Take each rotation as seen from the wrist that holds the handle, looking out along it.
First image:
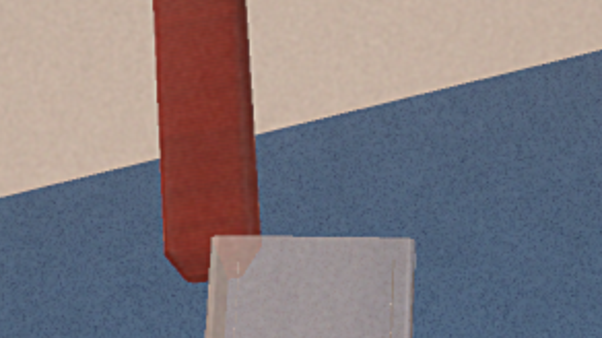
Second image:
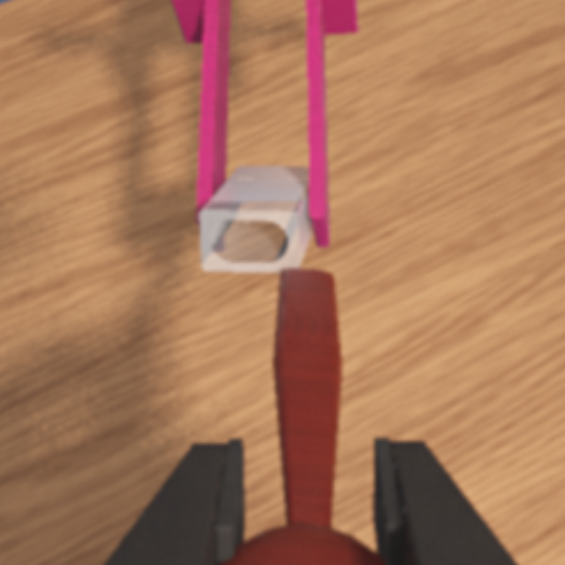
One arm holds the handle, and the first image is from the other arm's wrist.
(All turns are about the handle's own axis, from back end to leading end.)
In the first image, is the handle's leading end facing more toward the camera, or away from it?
toward
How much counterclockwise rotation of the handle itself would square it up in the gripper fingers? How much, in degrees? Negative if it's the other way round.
6
